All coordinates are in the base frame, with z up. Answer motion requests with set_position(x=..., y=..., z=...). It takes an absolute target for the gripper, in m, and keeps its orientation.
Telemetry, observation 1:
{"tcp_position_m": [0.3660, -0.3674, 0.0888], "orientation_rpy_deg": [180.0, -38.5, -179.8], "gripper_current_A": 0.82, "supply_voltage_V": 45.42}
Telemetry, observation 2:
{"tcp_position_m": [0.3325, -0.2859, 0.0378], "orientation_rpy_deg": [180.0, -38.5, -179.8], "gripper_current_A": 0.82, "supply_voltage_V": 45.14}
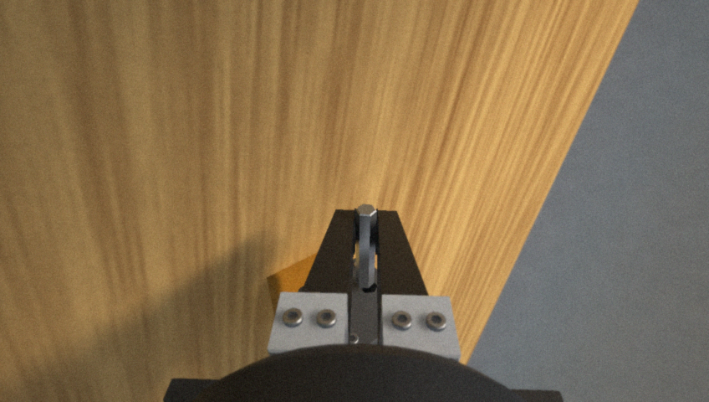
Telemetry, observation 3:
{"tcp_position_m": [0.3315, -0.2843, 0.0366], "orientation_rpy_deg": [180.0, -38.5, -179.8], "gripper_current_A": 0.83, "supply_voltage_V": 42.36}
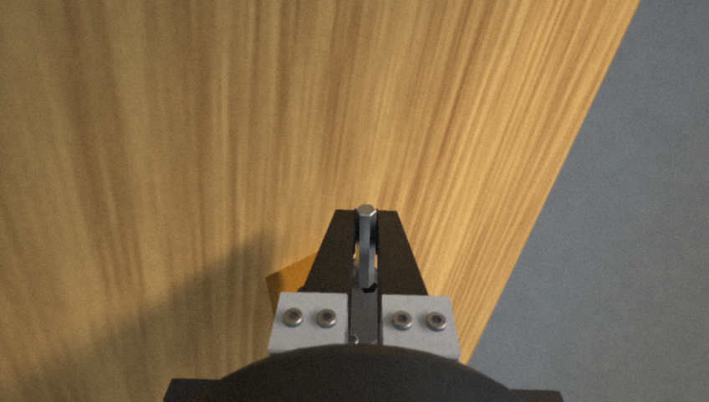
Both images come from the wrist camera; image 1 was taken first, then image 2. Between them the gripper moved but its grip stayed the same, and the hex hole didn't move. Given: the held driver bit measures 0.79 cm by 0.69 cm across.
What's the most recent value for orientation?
[180.0, -38.5, -179.8]

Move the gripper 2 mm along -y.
set_position(x=0.3315, y=-0.2863, z=0.0366)

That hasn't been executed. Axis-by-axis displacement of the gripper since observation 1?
[-0.0345, 0.0831, -0.0522]
